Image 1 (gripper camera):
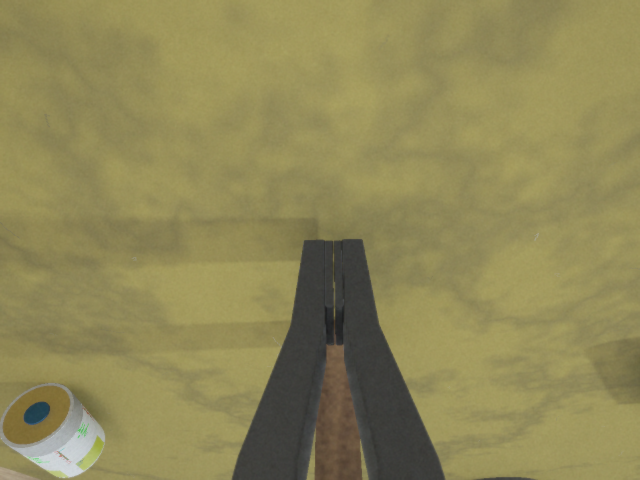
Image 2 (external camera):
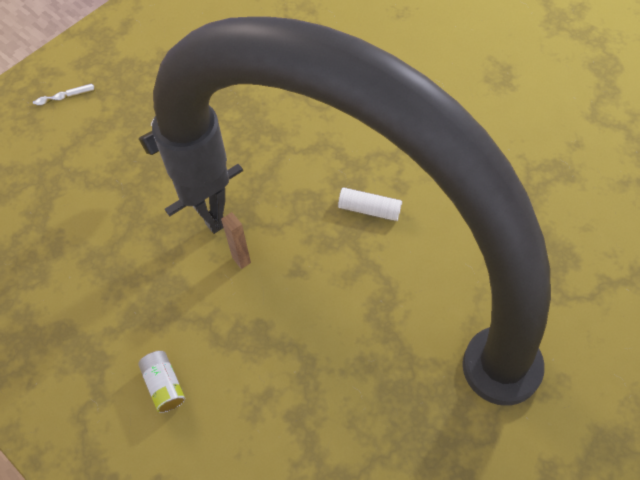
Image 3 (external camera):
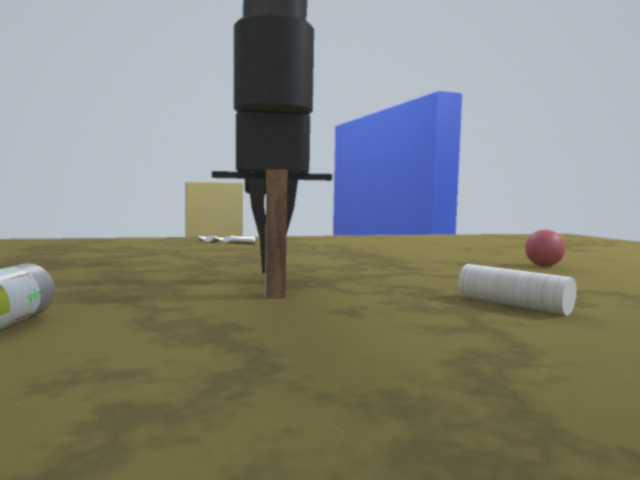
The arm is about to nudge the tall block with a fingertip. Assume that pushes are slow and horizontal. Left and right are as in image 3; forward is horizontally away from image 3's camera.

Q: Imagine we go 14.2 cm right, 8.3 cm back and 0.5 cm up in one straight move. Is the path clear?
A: No.
